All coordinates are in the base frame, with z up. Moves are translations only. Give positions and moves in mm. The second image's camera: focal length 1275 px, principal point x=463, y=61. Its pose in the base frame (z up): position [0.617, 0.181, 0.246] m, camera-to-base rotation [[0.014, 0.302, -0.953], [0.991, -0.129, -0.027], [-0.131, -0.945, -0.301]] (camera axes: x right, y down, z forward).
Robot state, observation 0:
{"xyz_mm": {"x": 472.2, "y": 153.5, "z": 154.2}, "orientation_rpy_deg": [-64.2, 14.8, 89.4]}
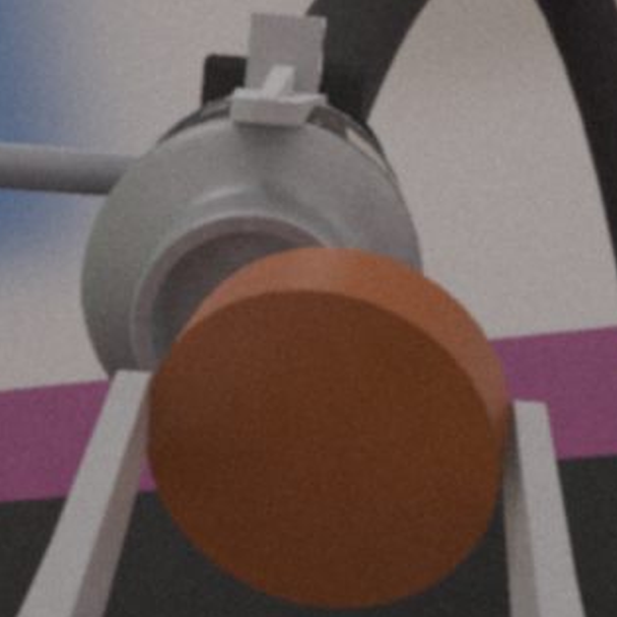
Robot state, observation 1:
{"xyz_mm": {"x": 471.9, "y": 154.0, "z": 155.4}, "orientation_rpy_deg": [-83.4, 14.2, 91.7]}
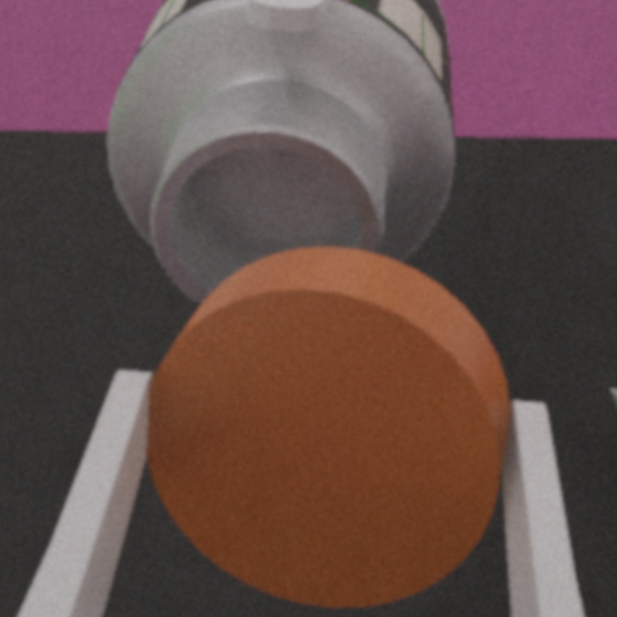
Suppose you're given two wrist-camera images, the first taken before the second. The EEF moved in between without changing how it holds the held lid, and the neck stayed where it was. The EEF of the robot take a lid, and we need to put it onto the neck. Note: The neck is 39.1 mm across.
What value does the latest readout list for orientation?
[-83.4, 14.2, 91.7]

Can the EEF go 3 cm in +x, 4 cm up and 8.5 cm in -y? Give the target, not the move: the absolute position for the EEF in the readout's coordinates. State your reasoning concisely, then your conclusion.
Now at {"x": 471.9, "y": 154.0, "z": 155.4}
Move by {"x": 30.0, "y": -85.0, "z": 40.0}
x: 471.9 + 30.0 = 501.9
y: 154.0 - 85.0 = 69.0
z: 155.4 + 40.0 = 195.4
Answer: {"x": 501.9, "y": 69.0, "z": 195.4}
